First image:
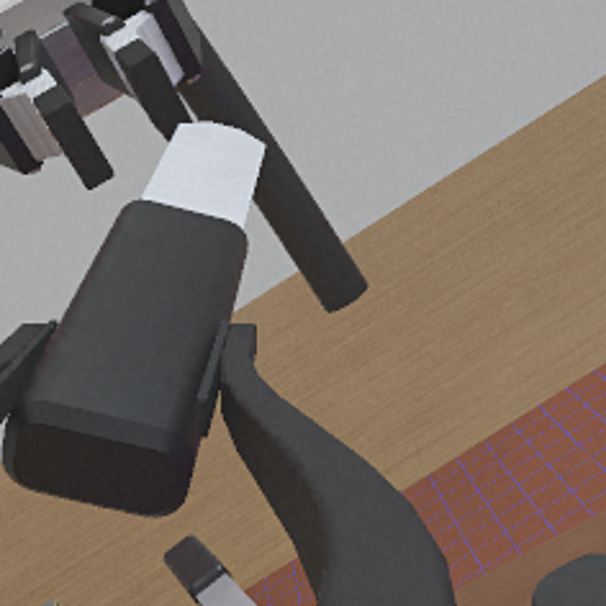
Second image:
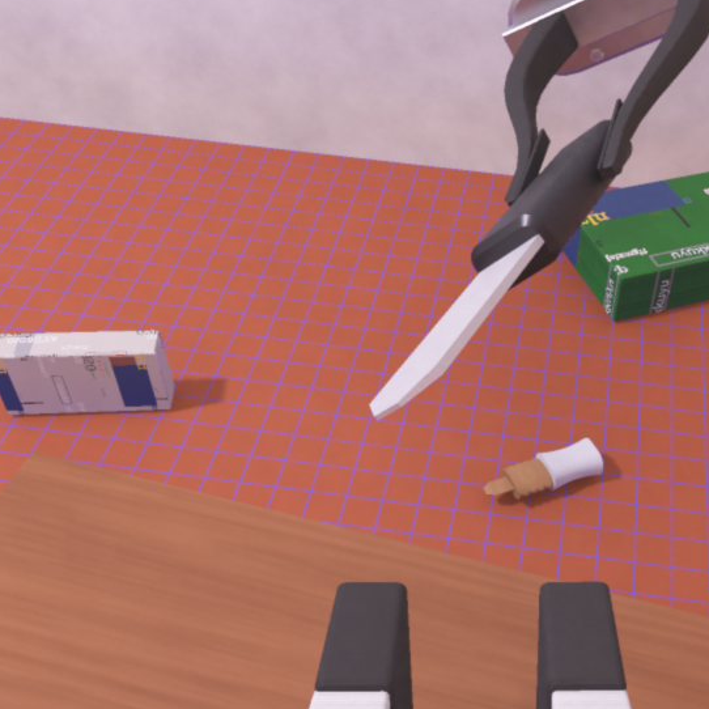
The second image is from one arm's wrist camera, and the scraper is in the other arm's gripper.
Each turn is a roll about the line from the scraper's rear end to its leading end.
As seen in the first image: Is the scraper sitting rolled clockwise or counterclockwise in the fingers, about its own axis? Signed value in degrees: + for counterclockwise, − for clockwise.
-14
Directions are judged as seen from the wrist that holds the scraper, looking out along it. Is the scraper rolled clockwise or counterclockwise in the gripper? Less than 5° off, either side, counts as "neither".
clockwise
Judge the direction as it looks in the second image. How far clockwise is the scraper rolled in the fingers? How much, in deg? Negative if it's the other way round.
-14
